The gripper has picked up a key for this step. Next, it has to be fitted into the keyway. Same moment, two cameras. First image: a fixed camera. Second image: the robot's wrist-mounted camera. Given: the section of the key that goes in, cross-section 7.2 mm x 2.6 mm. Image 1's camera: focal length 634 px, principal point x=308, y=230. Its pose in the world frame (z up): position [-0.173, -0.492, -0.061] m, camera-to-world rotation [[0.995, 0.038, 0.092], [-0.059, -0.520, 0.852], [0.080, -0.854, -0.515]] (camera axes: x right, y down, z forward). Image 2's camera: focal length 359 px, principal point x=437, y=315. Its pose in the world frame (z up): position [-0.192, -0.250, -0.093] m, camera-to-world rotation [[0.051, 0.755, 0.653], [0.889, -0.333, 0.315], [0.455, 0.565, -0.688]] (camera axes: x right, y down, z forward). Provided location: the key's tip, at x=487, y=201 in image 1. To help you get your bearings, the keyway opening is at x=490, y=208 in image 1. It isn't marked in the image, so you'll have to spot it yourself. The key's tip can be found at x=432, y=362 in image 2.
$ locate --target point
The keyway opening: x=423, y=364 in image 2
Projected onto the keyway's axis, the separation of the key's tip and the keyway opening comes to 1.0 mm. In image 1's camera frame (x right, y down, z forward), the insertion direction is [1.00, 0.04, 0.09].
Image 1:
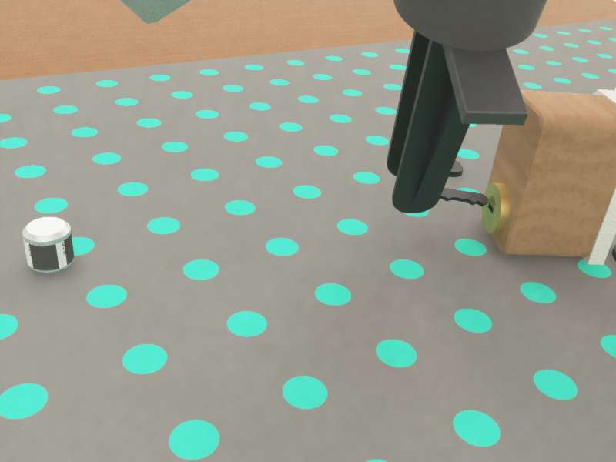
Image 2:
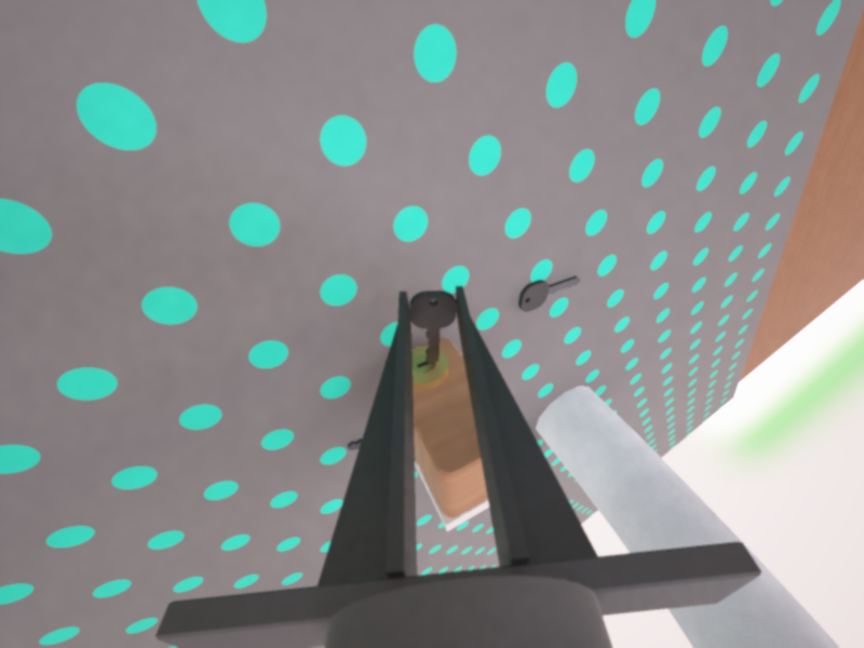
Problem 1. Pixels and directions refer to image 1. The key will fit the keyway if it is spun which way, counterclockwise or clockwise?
counterclockwise
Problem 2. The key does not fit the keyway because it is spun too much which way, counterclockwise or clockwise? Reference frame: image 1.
clockwise
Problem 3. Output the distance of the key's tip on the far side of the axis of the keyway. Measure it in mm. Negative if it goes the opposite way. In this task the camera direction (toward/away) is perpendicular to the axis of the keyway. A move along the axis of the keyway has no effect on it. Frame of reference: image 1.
2.8
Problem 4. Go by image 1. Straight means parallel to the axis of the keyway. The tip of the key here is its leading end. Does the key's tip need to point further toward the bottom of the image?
No
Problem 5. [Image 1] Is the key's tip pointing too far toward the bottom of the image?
Yes
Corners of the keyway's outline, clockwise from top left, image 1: x=489, y=202, x=493, y=209, x=492, y=214, x=488, y=207
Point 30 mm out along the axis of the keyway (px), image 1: x=435, y=205
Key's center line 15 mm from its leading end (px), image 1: x=460, y=197
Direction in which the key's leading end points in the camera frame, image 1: [0.98, 0.14, 0.12]
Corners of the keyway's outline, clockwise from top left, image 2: x=416, y=364, x=428, y=359, x=431, y=363, x=418, y=368
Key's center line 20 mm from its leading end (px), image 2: x=432, y=337
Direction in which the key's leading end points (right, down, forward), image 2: [-0.02, 0.70, 0.71]
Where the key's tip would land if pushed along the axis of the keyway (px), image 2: x=432, y=363
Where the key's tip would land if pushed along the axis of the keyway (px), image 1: x=489, y=201
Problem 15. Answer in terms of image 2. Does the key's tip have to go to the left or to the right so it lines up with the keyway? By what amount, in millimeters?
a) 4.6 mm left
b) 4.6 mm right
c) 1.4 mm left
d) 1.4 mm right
a
